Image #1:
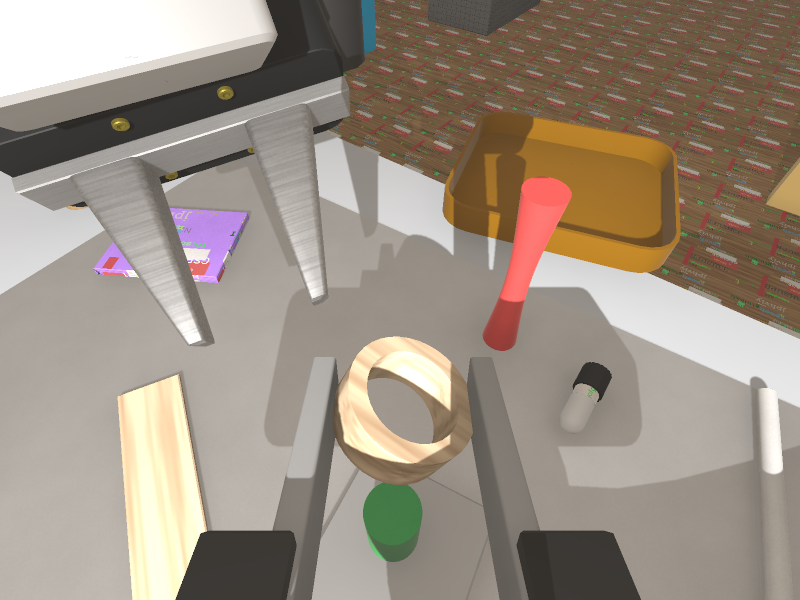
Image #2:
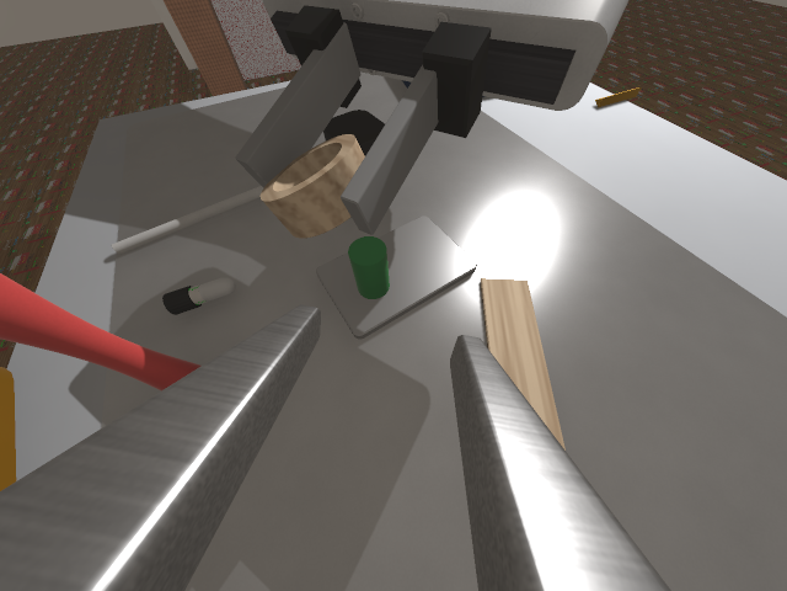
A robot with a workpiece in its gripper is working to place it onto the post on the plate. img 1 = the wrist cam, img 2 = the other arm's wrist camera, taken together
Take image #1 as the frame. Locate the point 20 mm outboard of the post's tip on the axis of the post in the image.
(392, 494)
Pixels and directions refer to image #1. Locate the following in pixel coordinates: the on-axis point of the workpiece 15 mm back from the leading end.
(414, 395)
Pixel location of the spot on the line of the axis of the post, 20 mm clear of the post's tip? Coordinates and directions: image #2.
(362, 221)
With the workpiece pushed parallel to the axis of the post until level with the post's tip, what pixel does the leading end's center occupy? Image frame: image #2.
(350, 270)
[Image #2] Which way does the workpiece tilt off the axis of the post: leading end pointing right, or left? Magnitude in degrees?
right, 19 degrees
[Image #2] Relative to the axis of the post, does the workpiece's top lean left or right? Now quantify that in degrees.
left, 19 degrees
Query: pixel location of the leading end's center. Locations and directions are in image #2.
(332, 204)
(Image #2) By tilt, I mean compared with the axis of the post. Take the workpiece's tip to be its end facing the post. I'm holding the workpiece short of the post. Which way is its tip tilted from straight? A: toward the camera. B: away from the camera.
A
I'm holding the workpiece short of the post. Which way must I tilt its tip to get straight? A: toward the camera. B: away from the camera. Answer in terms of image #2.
B
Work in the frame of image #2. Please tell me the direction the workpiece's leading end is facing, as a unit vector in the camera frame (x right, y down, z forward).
[0.41, 0.61, 0.68]
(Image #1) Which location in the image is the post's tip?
(392, 511)
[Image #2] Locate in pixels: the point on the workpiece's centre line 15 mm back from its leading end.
(307, 166)
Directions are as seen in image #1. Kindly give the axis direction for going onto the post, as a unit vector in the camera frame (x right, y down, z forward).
[0.00, 0.63, 0.77]
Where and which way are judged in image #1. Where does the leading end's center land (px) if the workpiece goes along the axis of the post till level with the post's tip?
(392, 466)
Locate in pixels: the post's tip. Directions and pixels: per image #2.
(367, 250)
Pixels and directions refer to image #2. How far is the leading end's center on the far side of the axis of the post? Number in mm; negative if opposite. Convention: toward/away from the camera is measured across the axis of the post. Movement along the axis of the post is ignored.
-11
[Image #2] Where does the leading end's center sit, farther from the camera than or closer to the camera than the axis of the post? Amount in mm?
closer, 11 mm
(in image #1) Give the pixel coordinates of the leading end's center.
(391, 419)
